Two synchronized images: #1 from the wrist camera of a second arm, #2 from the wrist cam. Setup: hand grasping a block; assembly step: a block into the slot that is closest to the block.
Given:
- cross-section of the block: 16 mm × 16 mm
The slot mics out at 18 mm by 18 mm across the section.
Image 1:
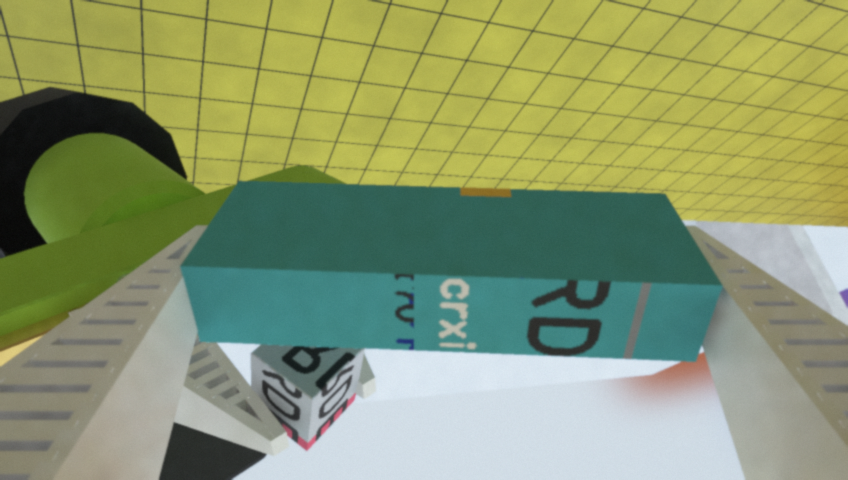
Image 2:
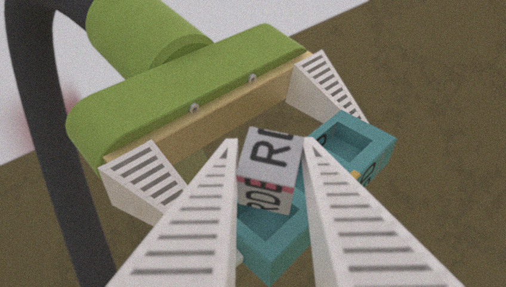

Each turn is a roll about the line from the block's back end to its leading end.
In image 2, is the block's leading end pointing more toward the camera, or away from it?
away
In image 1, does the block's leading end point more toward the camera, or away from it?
toward
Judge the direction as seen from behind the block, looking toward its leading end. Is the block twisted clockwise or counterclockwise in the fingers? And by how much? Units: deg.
clockwise, 15°
